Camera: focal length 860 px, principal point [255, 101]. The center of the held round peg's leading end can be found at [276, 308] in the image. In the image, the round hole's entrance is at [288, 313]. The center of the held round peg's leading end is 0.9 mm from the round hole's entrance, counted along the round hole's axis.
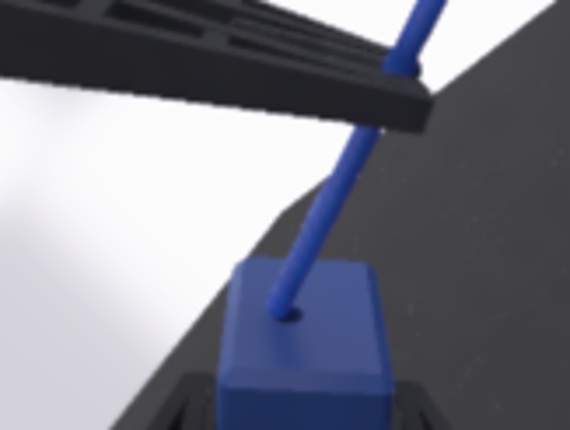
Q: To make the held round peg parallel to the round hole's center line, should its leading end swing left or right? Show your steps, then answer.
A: Leading end at [276, 308]
50 mm back along its center line: [394, 75]
If it were straight, that would be at [287, 26]
The difference has a component of 105.8 px right
At about 6.91 px/mm, that's 105.8 / 6.91 = 15.3 mm
Its rear end leans asin(15.3 / 50) = 18° that way, so its leading end points left
So: Right

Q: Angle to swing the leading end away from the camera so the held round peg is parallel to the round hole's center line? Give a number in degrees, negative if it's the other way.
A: -13

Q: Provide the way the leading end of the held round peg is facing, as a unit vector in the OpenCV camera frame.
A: [-0.32, 0.78, 0.54]

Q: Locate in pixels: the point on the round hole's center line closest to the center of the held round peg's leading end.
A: [288, 309]

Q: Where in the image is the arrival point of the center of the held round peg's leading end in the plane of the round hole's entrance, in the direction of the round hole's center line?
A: [276, 313]

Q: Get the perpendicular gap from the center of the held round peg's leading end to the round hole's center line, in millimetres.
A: 2.0 mm
